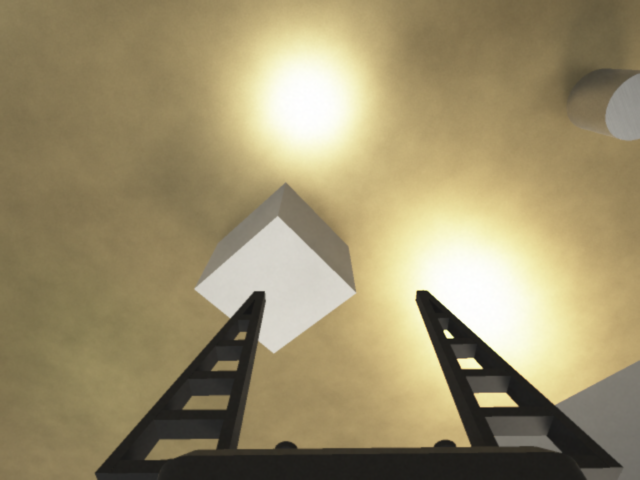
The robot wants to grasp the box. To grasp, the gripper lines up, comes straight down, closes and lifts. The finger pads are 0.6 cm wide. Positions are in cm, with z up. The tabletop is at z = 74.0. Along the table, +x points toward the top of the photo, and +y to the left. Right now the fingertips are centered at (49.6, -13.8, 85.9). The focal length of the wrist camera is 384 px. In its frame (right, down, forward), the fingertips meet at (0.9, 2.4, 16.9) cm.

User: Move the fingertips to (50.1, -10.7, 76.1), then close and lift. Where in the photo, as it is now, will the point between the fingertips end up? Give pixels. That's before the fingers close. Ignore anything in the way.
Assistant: (286, 206)

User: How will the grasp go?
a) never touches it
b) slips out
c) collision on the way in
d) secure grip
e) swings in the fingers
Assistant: b
